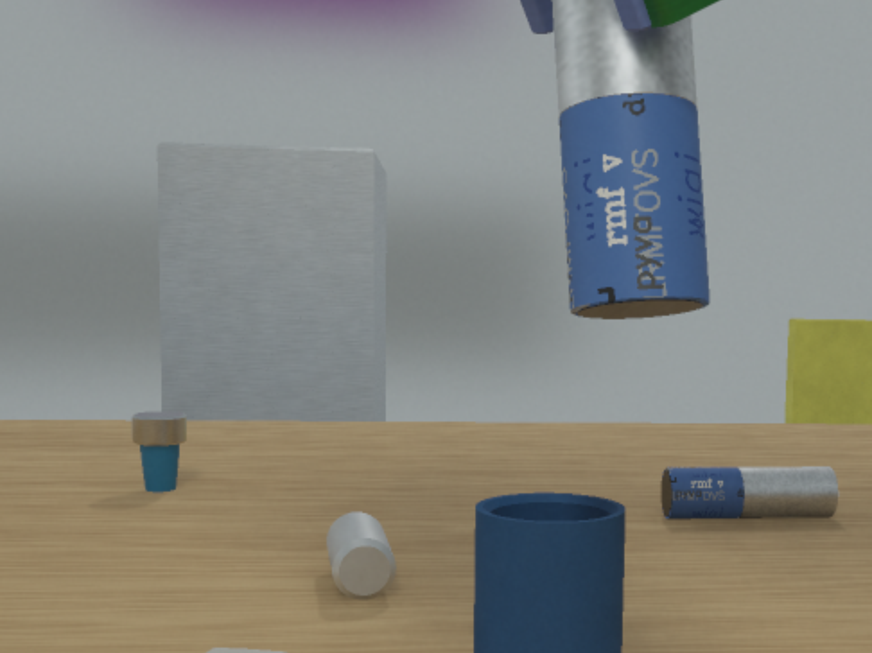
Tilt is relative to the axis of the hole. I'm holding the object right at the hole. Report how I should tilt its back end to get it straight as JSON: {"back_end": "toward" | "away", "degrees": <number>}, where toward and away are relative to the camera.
{"back_end": "toward", "degrees": 10.6}

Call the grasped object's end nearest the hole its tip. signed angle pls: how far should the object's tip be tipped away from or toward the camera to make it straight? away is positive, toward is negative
+10.6°

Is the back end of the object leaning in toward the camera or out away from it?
away

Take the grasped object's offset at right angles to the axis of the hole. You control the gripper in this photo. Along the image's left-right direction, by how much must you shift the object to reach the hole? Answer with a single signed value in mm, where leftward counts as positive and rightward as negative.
+14 mm

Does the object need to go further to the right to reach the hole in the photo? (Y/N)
N

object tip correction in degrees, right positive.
-4.7

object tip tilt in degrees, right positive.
4.7

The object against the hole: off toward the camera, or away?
toward the camera

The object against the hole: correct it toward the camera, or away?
away
